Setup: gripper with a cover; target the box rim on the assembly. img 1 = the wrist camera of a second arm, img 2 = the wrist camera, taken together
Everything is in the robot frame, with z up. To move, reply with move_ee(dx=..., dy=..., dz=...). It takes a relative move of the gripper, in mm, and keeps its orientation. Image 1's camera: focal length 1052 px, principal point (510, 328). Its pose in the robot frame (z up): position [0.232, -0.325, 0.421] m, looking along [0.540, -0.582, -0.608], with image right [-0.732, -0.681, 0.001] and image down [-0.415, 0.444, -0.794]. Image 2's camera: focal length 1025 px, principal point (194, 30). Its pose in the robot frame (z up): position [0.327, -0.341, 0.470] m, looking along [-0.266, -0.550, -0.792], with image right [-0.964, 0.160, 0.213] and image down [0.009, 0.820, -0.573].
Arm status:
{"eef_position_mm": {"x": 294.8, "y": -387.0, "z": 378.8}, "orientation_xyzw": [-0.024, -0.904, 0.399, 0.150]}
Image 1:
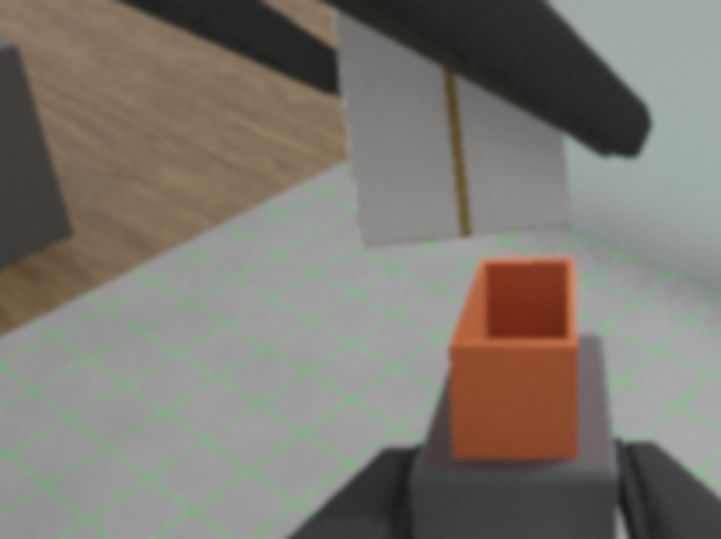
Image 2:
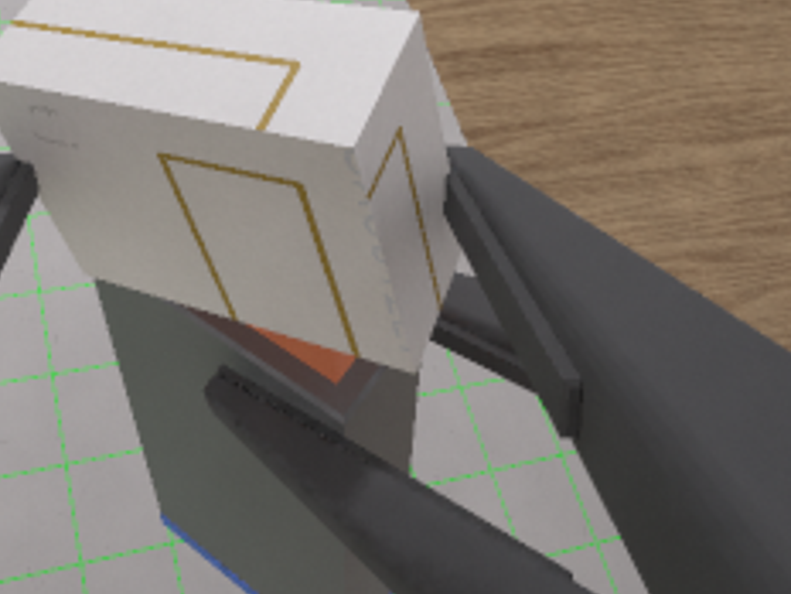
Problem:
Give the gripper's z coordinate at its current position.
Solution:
378.8
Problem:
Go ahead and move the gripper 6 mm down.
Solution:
move_ee(dx=0.0, dy=0.0, dz=-6.0)
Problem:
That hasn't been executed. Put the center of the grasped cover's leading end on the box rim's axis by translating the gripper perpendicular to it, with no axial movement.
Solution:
move_ee(dx=0.5, dy=-10.3, dz=-2.9)
